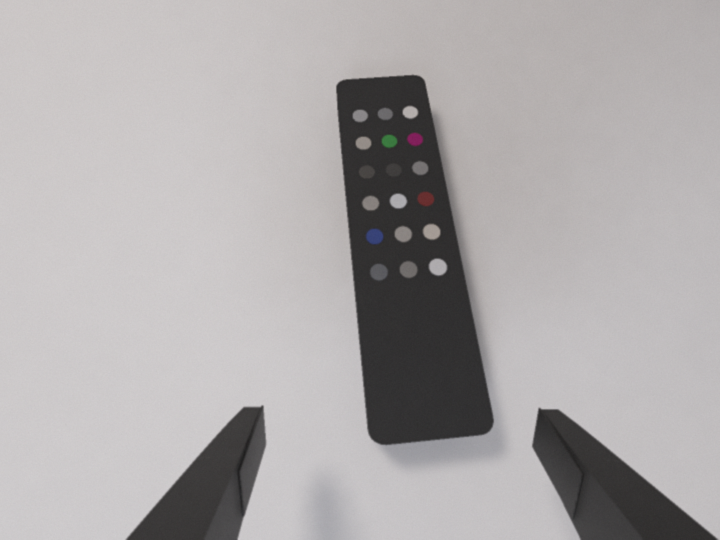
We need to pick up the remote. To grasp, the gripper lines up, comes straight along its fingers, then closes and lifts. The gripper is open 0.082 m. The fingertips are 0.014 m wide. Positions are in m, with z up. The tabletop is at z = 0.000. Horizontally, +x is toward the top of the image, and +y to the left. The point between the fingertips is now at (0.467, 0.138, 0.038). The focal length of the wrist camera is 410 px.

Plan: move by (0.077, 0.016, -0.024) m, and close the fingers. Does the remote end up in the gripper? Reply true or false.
false
